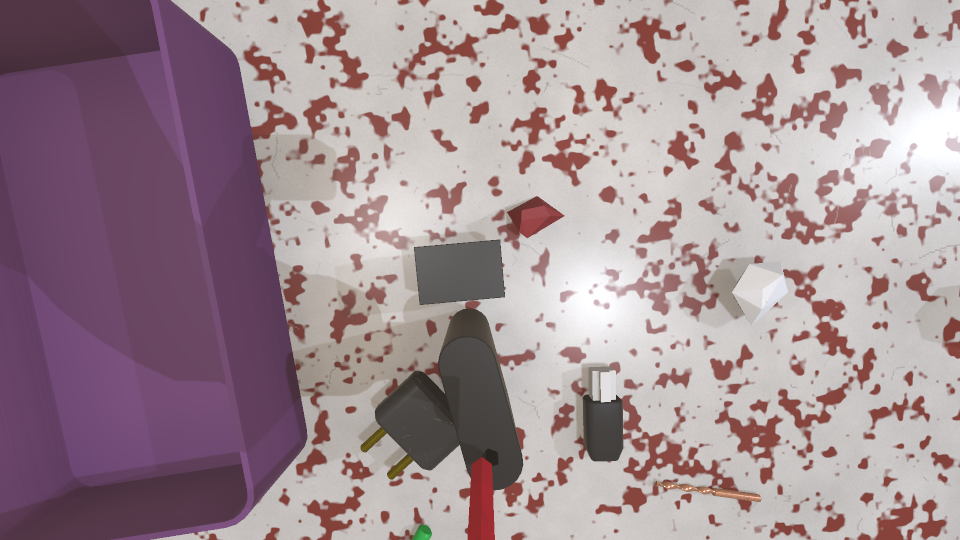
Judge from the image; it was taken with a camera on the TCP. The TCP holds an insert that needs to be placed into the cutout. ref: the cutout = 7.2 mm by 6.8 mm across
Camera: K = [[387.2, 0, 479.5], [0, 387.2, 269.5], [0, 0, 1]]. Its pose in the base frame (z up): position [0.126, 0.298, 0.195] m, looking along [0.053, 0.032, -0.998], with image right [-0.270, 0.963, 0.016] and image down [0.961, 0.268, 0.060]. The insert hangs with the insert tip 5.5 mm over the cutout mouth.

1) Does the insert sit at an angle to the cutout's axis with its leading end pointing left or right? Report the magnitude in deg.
1° right
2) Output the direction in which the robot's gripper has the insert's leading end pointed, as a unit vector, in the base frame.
[0.03, 0.03, -1.00]
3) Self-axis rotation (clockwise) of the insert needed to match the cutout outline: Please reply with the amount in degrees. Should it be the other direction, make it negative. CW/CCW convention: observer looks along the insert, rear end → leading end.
-15
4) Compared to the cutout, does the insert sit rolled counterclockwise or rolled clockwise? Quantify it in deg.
15° clockwise
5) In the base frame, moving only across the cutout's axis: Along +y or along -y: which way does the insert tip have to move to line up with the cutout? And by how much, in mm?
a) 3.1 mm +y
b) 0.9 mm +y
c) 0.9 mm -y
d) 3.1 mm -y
a
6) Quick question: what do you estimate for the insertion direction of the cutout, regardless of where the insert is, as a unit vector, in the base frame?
[0.00, 0.00, -1.00]
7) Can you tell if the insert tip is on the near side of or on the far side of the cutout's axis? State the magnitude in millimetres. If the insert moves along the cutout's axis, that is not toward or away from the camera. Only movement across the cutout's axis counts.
0.3 mm to the near side
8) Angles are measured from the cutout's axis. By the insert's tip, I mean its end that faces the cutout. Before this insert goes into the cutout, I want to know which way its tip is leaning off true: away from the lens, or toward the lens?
Away from the lens
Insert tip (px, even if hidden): [481, 466]
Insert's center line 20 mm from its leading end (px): [481, 503]
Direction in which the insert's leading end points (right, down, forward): [0.01, -0.03, 1.00]
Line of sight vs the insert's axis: 28°
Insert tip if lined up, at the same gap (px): [491, 466]
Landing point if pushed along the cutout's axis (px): [481, 457]
